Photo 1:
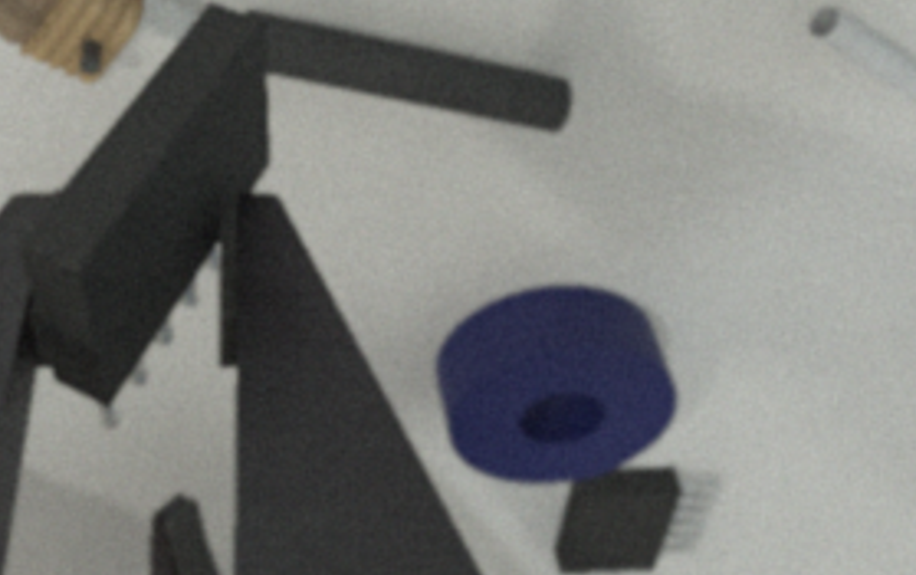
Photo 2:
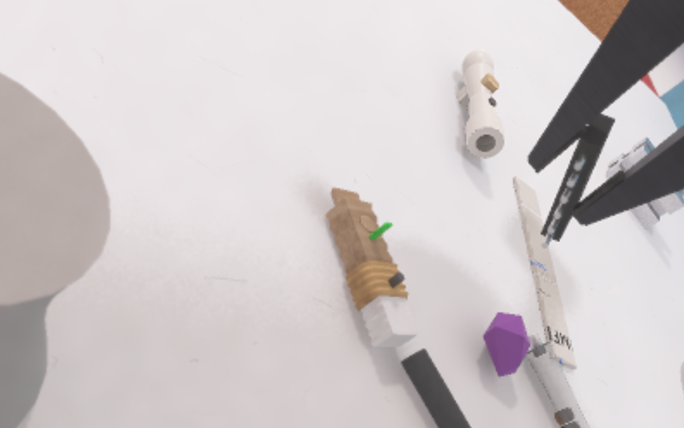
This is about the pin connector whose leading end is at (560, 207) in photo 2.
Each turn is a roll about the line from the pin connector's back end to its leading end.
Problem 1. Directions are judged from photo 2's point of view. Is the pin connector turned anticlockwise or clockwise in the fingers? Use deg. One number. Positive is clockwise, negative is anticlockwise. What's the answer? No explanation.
-29

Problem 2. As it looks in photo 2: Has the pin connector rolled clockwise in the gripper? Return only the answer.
no

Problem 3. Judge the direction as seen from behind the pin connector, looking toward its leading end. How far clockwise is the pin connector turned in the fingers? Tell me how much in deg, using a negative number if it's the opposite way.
29

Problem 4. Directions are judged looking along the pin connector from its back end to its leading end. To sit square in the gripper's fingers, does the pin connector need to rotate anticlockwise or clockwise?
anticlockwise
